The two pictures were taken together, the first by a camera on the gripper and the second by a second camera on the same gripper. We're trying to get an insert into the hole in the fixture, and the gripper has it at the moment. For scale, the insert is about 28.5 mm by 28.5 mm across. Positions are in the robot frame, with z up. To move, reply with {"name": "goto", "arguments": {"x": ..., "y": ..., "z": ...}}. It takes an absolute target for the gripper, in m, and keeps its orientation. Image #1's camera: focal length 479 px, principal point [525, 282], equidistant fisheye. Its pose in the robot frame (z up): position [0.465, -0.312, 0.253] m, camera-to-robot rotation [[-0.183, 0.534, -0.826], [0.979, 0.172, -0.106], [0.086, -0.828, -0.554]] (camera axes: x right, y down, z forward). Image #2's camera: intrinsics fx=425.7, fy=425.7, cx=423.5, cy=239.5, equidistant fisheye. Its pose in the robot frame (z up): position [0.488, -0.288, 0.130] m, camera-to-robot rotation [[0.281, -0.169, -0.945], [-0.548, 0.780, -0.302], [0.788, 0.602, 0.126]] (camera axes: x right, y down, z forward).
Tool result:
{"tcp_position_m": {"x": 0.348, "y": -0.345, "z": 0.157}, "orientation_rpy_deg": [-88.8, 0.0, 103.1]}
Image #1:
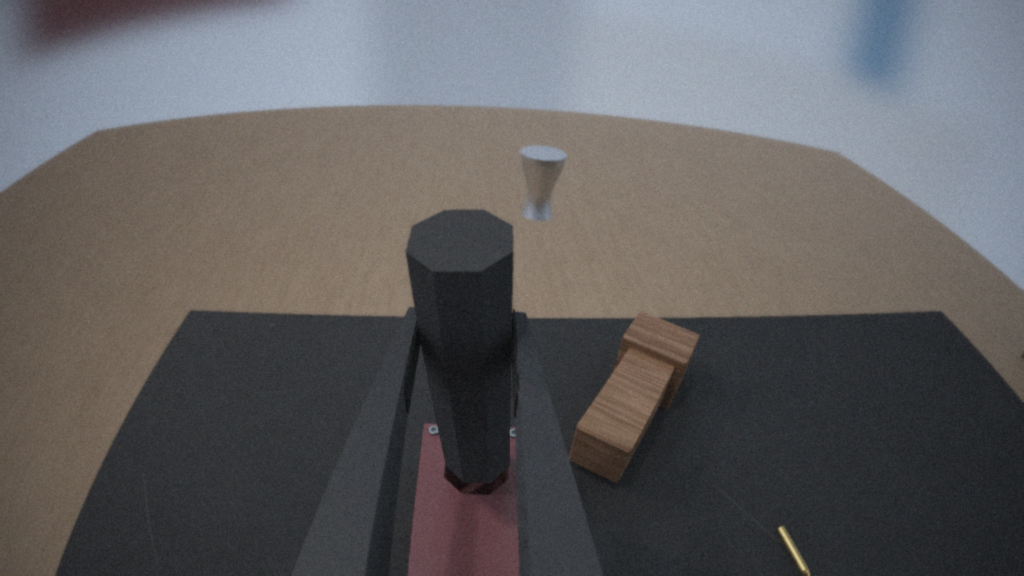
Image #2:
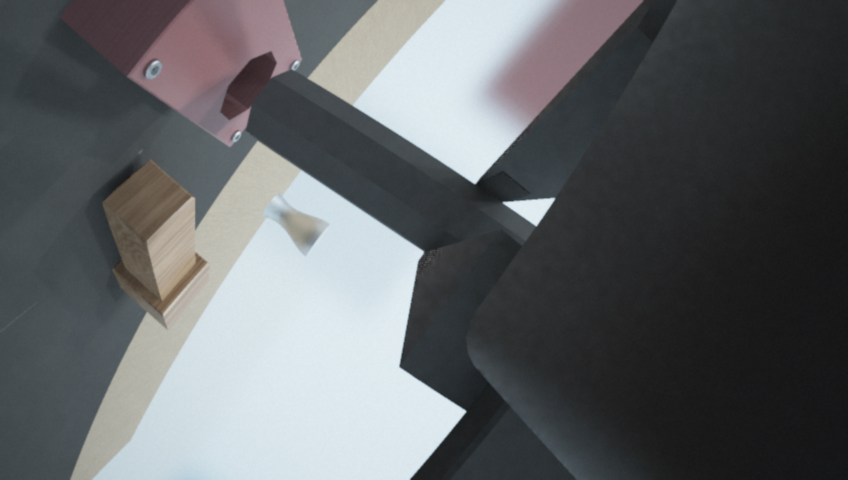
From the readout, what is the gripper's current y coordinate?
-0.345 m

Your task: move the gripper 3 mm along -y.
{"name": "goto", "arguments": {"x": 0.348, "y": -0.348, "z": 0.157}}

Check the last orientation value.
[-88.8, 0.0, 103.1]

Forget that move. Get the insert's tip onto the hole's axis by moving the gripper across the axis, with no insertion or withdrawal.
{"name": "goto", "arguments": {"x": 0.346, "y": -0.346, "z": 0.157}}
